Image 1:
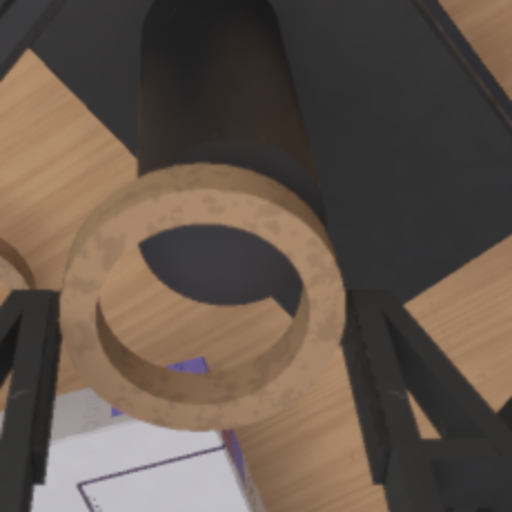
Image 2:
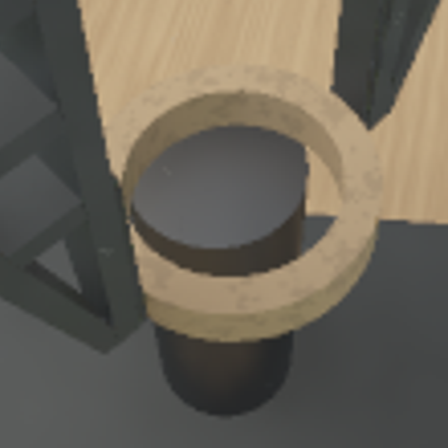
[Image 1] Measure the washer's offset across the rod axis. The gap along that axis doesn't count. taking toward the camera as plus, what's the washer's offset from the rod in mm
-6.2 mm
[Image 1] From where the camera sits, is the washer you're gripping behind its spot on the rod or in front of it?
Behind
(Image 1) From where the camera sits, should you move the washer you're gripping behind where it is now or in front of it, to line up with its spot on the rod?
In front
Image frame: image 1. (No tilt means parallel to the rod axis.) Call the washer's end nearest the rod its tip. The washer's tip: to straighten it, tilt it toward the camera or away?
Toward, by 2°.
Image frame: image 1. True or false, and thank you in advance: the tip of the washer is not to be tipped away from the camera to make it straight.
True
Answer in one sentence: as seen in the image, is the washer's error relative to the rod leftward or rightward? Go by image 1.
Its error is leftward.
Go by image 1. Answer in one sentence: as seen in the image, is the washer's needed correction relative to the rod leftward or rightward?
Its needed correction is rightward.
